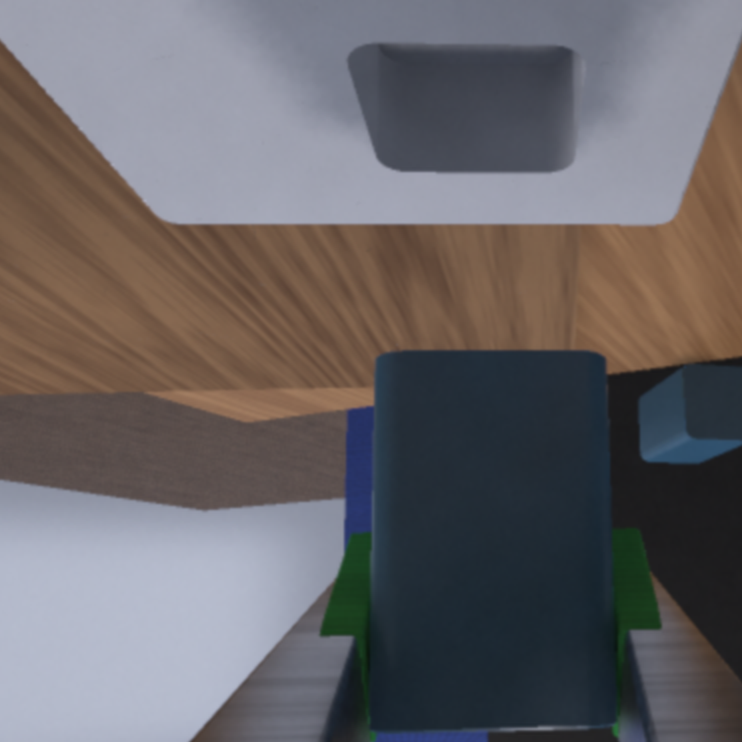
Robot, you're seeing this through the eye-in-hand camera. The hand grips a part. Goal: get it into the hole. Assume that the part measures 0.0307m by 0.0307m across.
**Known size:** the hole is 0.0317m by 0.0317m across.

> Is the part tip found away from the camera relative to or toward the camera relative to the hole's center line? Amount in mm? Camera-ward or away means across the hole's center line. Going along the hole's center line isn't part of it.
Away, 5.5 mm
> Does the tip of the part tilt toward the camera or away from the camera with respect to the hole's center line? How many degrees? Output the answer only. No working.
0 degrees
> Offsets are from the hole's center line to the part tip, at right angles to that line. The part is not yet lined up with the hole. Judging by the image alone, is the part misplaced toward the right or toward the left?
Toward the right
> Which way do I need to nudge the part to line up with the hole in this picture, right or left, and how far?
Left, 3.0 mm
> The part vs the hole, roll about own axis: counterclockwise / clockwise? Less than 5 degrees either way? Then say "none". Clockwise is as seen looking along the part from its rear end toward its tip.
none
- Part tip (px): (494, 382)
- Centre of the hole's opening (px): (472, 116)
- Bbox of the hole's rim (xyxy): [340, 42, 588, 173]
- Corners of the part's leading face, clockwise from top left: (369, 349), (609, 348), (590, 407), (402, 408)
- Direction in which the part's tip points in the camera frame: [-0.02, -0.99, 0.17]
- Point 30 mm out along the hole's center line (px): (472, 310)
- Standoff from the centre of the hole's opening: 38.8 mm
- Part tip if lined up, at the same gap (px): (472, 371)
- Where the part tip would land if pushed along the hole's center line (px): (492, 137)
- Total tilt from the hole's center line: 0 degrees
